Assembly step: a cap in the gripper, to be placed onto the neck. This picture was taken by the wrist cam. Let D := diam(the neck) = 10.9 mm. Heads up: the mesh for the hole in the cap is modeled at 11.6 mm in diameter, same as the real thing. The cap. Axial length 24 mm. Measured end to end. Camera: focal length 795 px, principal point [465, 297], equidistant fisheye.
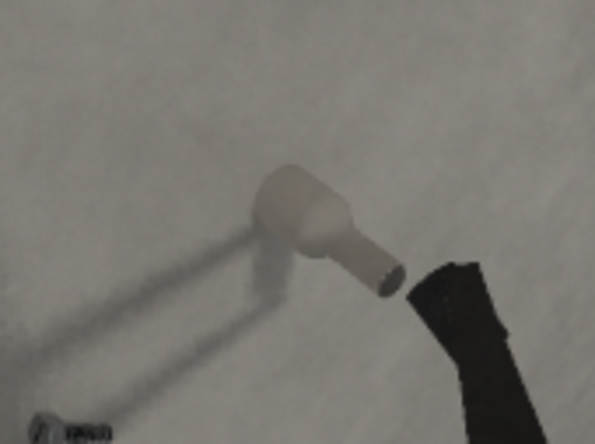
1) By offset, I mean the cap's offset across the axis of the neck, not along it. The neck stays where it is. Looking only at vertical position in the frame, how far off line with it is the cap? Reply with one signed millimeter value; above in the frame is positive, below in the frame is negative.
+6.3 mm

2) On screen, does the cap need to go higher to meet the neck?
No

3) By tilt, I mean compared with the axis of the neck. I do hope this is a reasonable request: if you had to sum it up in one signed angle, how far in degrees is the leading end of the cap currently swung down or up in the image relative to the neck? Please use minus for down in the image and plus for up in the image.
+15°

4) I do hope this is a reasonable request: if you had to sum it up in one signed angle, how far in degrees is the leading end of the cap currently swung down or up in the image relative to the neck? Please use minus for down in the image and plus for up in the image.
+15°

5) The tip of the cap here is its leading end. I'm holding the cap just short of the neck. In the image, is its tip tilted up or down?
Up

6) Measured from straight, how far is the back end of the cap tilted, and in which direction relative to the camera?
15°, away from the camera

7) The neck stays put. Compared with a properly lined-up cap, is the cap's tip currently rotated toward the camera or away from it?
The tip is rotated 15° toward the camera.

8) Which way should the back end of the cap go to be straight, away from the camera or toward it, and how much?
Toward the camera, 15 degrees.
